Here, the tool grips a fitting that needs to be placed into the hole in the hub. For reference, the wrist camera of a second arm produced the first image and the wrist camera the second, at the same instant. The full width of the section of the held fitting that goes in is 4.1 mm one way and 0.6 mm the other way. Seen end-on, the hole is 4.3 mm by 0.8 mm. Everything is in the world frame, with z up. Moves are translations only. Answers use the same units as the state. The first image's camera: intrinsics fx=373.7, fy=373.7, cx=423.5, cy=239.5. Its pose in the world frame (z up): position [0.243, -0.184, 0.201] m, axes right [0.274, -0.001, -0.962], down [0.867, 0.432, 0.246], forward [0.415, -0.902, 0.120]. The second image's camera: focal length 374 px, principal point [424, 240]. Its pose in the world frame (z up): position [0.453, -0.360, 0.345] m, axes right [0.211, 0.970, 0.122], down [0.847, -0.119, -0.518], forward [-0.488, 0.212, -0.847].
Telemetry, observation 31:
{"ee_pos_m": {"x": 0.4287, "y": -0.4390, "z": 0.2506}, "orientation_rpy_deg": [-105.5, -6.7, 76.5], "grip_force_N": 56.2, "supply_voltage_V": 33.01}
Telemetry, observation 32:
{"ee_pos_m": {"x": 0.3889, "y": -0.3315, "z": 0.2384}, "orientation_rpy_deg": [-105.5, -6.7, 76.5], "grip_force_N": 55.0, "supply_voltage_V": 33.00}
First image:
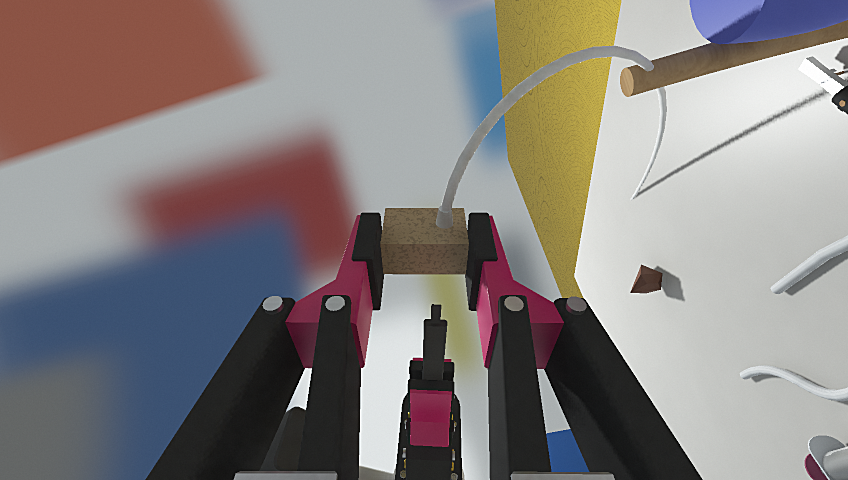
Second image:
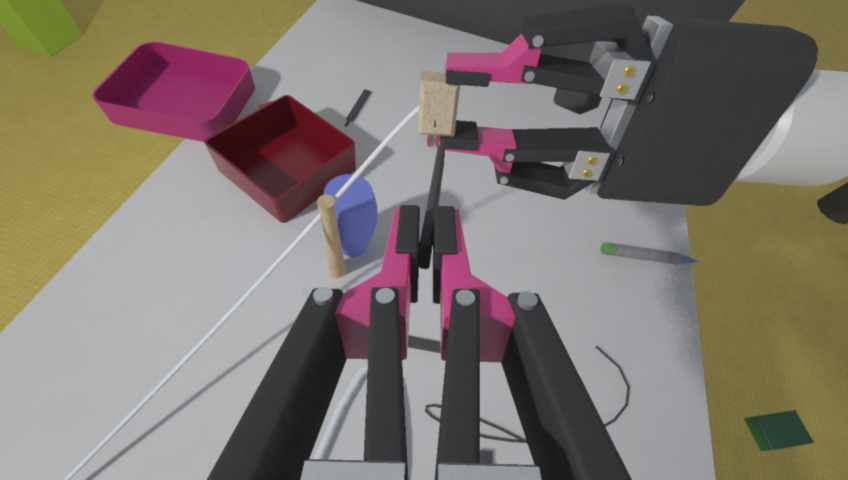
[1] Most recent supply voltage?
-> 33.00 V
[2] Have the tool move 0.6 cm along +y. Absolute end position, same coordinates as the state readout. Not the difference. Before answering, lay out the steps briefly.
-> Now at {"x": 0.3889, "y": -0.3315, "z": 0.2384}
Move by {"x": 0.0000, "y": 0.0060, "z": 0.0000}
x: 0.3889 + 0.0000 = 0.3889
y: -0.3315 + 0.0060 = -0.3255
z: 0.2384 + 0.0000 = 0.2384
Answer: {"x": 0.3889, "y": -0.3255, "z": 0.2384}
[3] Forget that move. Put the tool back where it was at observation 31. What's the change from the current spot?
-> {"x": 0.0398, "y": -0.1075, "z": 0.0122}
